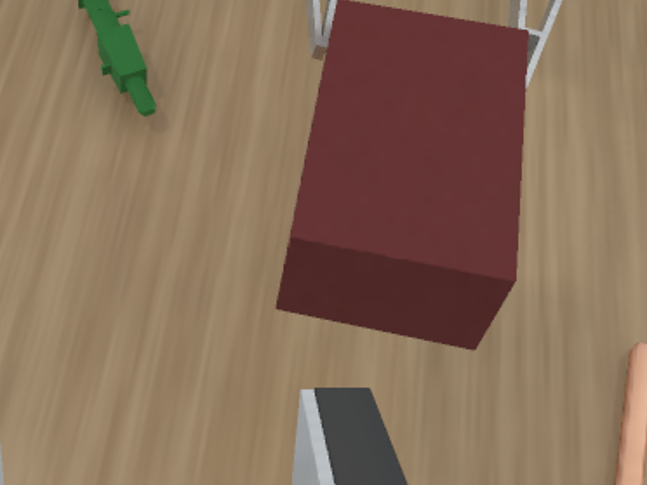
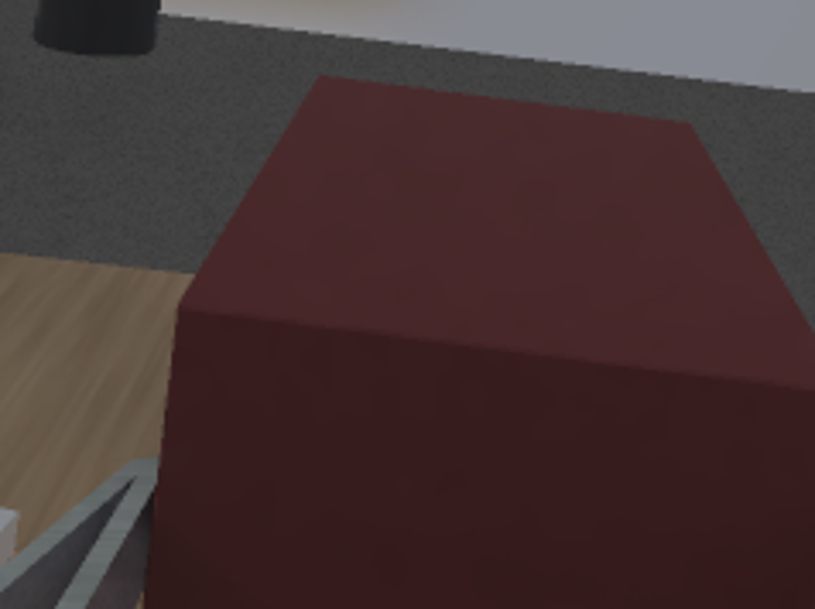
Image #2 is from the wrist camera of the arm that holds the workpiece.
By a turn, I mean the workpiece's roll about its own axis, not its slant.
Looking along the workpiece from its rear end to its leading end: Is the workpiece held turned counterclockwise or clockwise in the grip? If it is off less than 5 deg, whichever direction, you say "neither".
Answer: clockwise
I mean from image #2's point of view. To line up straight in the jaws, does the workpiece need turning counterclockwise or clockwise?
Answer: counterclockwise
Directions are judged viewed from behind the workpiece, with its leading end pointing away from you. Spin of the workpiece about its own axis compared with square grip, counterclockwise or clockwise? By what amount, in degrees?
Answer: clockwise, 7 deg
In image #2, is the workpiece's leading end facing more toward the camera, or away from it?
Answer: away
